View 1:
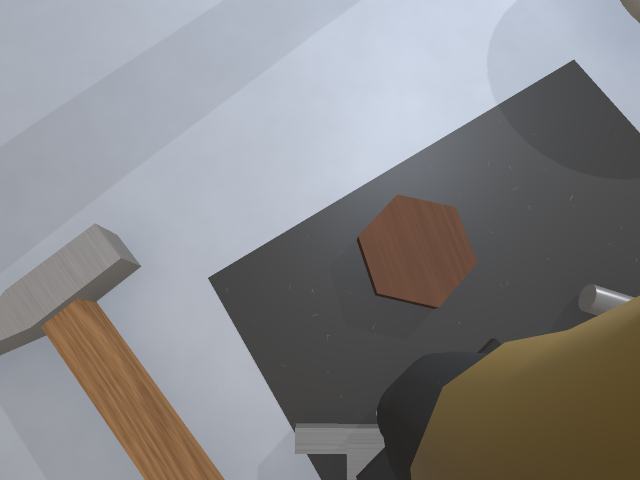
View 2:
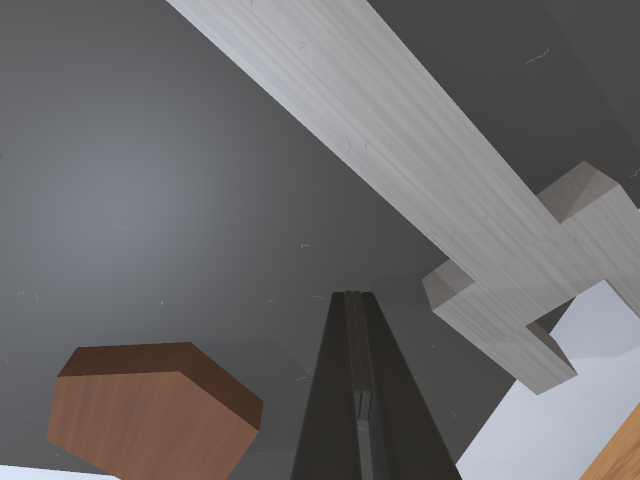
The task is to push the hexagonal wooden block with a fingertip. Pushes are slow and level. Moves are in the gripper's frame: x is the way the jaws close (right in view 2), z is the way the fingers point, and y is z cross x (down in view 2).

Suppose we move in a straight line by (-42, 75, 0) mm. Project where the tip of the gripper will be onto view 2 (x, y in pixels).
(240, 439)

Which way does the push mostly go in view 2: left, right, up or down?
down

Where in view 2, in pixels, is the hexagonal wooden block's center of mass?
(157, 420)

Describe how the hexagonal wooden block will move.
It slides, and turns clockwise by about 30° (seen from above).

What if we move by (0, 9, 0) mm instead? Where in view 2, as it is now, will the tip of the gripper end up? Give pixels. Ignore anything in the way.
(350, 326)

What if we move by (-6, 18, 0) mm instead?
(331, 345)

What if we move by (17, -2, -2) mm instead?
(407, 302)
